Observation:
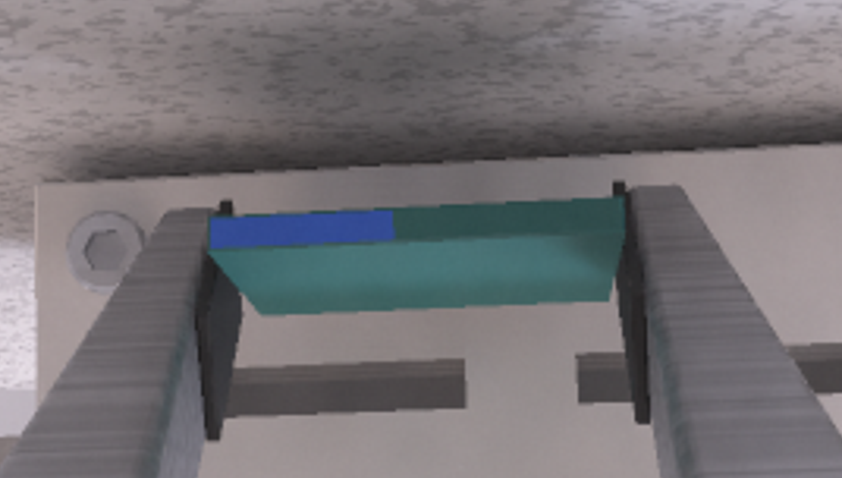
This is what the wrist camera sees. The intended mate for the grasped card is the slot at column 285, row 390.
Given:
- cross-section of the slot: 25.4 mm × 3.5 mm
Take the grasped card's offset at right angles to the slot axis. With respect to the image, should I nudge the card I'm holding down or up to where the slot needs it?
down

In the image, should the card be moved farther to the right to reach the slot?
No

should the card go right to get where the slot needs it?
no
